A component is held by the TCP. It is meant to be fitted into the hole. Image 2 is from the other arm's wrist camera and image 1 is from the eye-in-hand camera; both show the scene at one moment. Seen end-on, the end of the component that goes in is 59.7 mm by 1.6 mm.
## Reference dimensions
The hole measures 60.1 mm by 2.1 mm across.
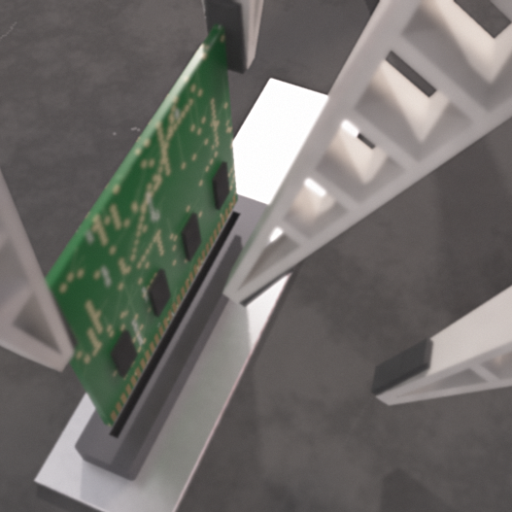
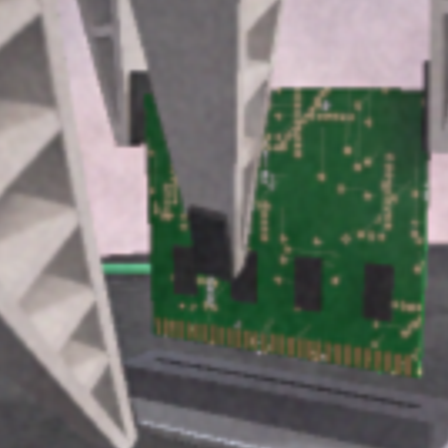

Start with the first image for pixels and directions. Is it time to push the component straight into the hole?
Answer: Yes. It's lined up and straight, so guide it straight in.
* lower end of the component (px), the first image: [177, 302]
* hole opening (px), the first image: [180, 315]
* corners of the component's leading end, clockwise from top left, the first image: [230, 200], [236, 203], [114, 423], [107, 420]
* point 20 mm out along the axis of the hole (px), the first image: [168, 267]
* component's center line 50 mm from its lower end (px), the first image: [139, 149]
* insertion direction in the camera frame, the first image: [0.00, 0.51, 0.86]
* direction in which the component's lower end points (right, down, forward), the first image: [0.00, 0.51, 0.86]
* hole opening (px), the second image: [275, 380]
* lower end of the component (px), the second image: [275, 353]
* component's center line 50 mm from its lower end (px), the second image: [274, 92]
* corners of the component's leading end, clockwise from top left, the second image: [156, 336], [161, 334], [416, 376], [412, 378]
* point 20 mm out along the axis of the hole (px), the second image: [275, 280]
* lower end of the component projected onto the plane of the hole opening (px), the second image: [275, 380]
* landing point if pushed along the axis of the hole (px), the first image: [179, 315]
